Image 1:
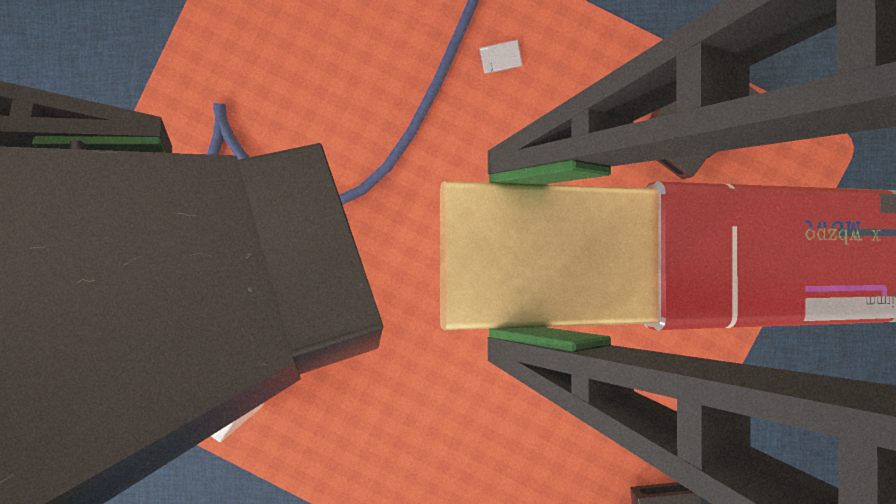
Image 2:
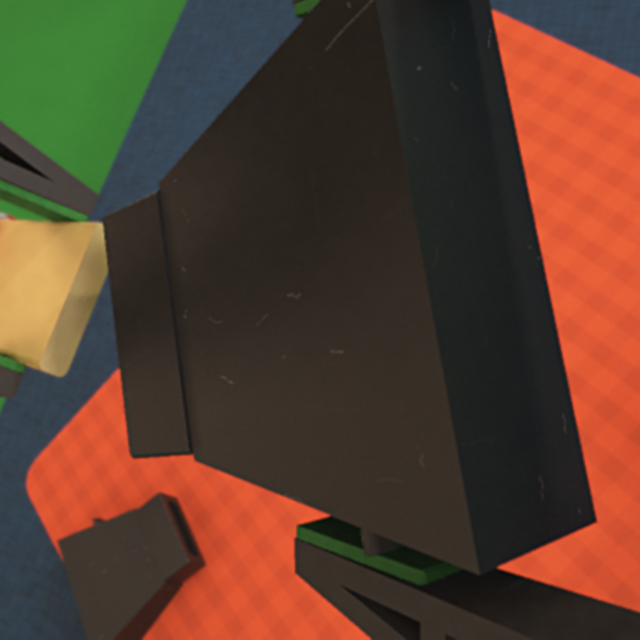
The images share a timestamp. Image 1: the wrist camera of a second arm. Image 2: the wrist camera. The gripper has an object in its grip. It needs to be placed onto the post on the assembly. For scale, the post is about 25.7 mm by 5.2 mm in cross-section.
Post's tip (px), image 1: x=443, y=255
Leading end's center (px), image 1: x=350, y=246
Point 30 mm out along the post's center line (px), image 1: x=262, y=255
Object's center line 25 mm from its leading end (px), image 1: x=202, y=285
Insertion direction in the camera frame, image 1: [0.97, 0.00, 0.23]
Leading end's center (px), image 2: x=157, y=332
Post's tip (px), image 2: x=81, y=298
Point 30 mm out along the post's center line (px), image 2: x=188, y=319
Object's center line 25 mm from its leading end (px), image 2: x=269, y=301
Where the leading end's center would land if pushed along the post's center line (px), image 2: x=105, y=320
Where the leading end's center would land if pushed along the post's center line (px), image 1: x=436, y=246

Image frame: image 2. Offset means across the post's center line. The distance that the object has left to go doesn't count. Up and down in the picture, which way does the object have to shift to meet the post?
Up

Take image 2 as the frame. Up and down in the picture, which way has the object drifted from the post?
Down

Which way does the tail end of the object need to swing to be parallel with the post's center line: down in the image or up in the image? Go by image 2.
Down

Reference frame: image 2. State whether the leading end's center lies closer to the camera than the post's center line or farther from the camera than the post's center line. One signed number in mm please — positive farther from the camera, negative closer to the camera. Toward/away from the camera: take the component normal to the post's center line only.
5

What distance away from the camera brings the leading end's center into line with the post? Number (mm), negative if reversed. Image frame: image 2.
-5

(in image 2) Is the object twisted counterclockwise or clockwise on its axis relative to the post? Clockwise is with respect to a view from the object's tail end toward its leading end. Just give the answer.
Counterclockwise
